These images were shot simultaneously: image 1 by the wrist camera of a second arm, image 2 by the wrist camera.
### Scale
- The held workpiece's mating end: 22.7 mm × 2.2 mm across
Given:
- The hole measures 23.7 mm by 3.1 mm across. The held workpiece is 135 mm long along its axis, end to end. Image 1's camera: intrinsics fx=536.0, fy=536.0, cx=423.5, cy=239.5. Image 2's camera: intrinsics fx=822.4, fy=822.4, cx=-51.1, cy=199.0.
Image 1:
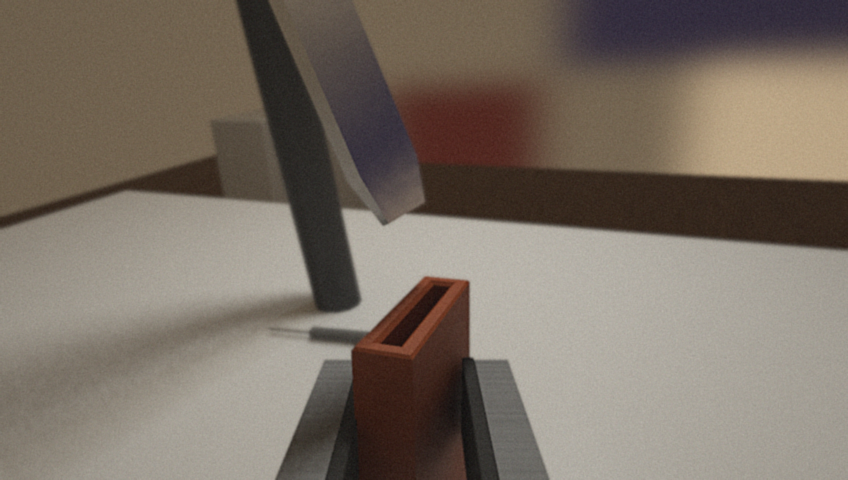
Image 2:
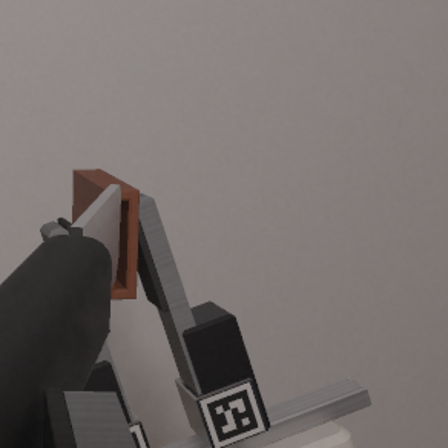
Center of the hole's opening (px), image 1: [419, 308]
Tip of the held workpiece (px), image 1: [405, 213]
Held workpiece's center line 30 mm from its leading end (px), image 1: [330, 34]
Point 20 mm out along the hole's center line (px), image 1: [416, 177]
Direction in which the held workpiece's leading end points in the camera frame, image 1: [0.39, 0.91, 0.13]
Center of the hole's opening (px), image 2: [122, 246]
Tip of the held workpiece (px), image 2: [117, 225]
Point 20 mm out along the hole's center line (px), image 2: [145, 265]
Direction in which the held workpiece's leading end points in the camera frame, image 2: [0.32, -0.17, 0.93]
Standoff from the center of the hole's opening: 12.7 mm
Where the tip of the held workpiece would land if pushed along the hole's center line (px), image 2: [104, 215]
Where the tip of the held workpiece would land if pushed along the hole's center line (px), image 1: [407, 286]
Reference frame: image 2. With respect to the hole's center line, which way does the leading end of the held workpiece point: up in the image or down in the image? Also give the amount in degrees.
0°
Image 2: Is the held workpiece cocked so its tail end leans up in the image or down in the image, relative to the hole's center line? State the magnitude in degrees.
0°
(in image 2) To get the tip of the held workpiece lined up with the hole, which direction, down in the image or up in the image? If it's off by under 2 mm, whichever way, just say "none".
Down
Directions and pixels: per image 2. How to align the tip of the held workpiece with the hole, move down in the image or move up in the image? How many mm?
Down, 8.2 mm
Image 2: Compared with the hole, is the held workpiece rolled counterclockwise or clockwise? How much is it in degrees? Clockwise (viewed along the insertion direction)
Clockwise, 1°
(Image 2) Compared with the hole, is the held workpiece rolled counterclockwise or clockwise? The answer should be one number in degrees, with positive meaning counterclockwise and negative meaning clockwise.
-1
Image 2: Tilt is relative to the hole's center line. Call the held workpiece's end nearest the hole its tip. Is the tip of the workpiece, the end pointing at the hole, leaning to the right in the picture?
Yes
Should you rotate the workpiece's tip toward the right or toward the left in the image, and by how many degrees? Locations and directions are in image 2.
Toward the left, 23°
